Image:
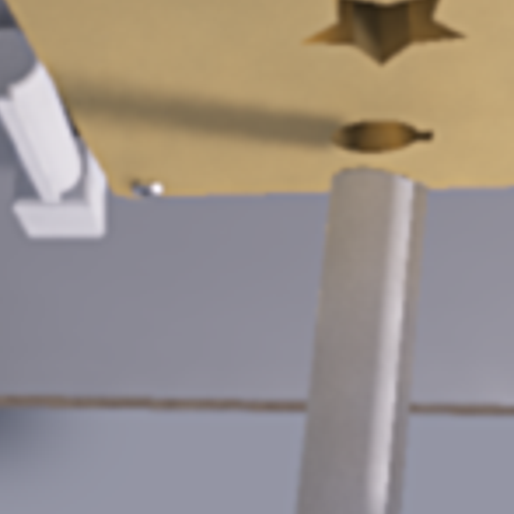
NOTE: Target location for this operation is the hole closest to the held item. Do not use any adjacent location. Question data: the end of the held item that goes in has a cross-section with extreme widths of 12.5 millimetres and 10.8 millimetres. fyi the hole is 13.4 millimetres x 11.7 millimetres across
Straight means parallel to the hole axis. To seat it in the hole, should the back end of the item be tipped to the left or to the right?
right
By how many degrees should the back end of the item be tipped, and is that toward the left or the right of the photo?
8°, toward the right.
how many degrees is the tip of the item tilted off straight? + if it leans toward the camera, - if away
+3°
